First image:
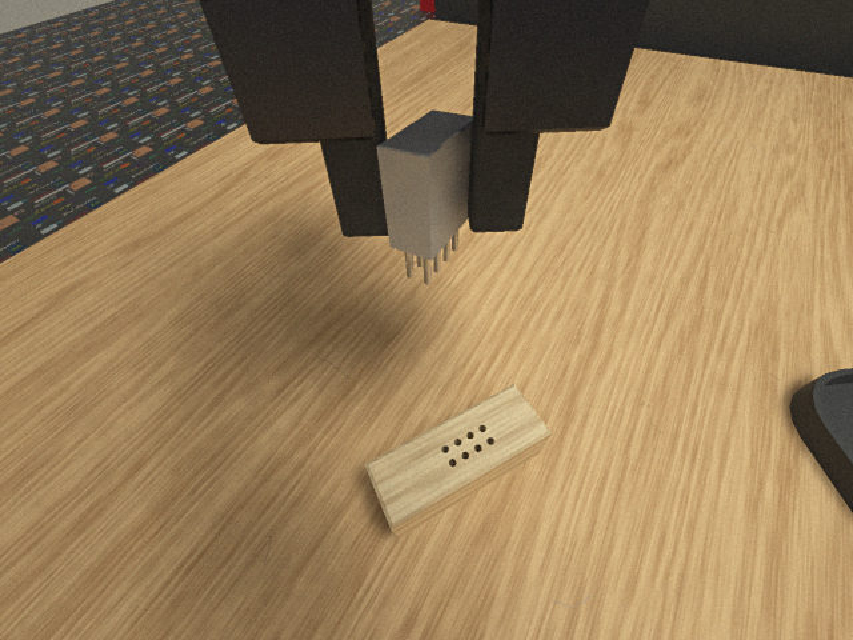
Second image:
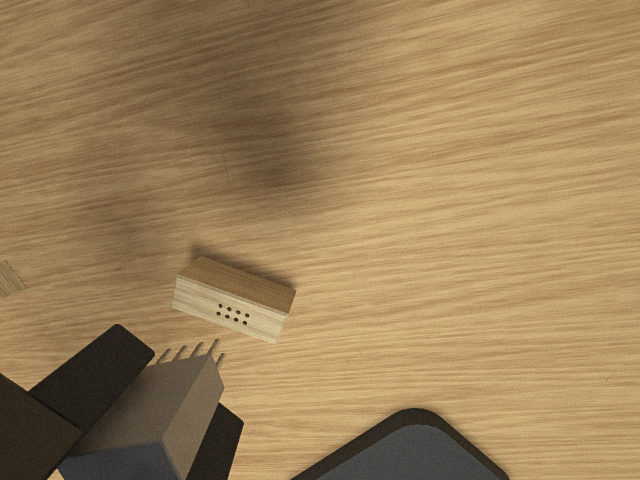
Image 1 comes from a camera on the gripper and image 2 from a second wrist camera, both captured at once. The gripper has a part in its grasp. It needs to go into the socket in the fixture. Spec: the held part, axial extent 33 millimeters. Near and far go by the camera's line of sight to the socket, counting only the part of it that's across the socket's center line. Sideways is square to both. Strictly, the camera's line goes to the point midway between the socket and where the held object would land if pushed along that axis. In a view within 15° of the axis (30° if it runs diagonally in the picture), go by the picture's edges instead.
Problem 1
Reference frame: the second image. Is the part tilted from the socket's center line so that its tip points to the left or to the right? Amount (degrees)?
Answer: 2 degrees left
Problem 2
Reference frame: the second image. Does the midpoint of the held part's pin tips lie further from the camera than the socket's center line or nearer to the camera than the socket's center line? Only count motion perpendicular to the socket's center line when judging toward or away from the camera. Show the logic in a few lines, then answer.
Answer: The second image: tip at (196, 353), socket at (232, 314)
The first image: tip at (433, 261), socket at (467, 444)
Let g be the gap along the axis, d the offset away from the second image's camera, and s the offset to the right in the second image
s ≈ -2.8 mm
In the second image it looks 14.6 mm out along the axis: 0.65 g + 0.76 d + 0.01 s = 14.6
In the first image it looks 44.0 mm out along the axis: 0.3 g - 0.87 d + 0.39 s = 44.0
Solving: g = 59.2 mm, d = -31.4 mm
Answer: nearer
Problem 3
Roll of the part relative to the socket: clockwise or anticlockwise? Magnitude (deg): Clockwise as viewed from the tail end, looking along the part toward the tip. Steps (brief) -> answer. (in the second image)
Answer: Across its tip, its midline runs from (192, 343) to (200, 362)
Matched to the socket, that would run from (199, 344) to (193, 362)
So it's rolled about 33° anticlockwise
Answer: 33 degrees anticlockwise
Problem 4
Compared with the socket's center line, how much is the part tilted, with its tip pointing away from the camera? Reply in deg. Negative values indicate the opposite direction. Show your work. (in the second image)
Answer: If it were straight, the part would be seen about 49° from end-on
It's seen about 43° from end-on
Its tail end leans 49 - 43 = 6° nearer to the camera, so its tip points further from the camera
Answer: 6
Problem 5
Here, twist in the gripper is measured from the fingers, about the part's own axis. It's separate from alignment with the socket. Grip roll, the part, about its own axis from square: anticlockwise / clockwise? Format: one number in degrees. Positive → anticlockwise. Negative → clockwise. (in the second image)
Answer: -30
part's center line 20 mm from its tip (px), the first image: (431, 191)
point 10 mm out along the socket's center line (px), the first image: (469, 435)
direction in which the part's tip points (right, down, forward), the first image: [0.04, 0.67, 0.74]
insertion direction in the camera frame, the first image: [0.05, 0.59, 0.81]
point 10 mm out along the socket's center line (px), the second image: (224, 326)
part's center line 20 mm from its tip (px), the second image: (158, 411)
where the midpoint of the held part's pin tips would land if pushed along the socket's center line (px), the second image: (257, 269)
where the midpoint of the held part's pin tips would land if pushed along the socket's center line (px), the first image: (438, 368)
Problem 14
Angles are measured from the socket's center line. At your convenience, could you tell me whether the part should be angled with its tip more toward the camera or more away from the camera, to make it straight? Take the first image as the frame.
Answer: Away
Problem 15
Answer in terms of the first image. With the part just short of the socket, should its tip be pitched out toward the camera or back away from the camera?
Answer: Back away from the camera
